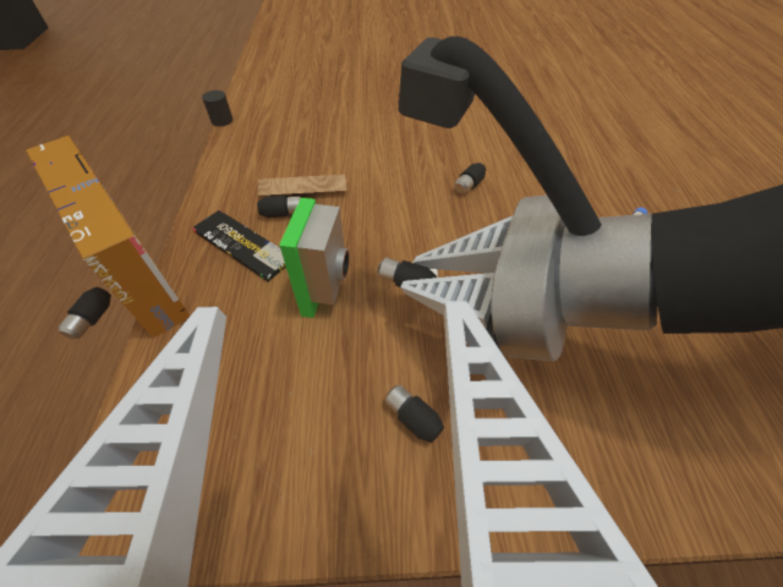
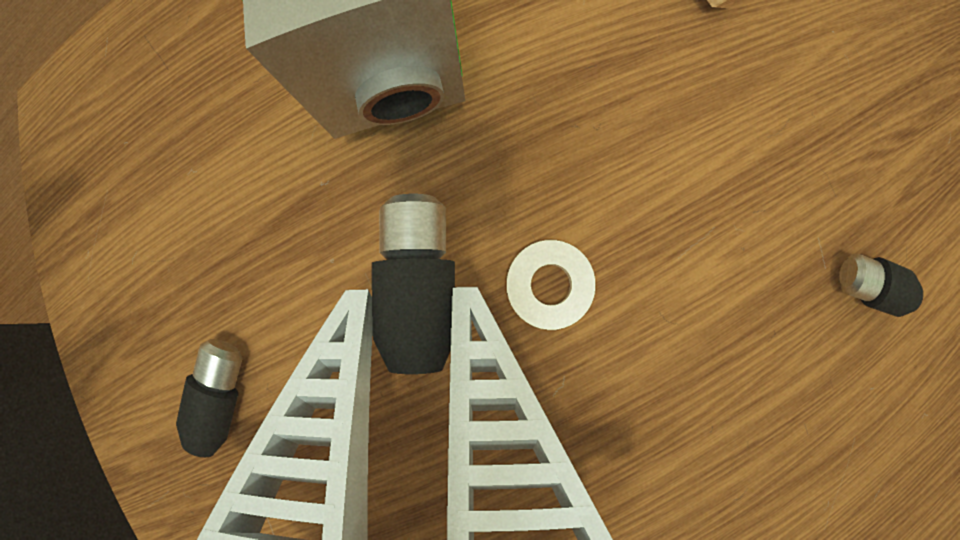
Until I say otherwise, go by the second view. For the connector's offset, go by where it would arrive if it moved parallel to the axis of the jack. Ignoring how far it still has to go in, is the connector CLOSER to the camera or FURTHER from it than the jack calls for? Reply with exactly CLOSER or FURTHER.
CLOSER
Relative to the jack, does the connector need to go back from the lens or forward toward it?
Back from the lens, 3.7 mm.
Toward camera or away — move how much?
3.7 mm away from the camera.
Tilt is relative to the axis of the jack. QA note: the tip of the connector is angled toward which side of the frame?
Right
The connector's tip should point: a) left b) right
a
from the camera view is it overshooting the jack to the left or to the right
to the left
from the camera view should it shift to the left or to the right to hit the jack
to the right
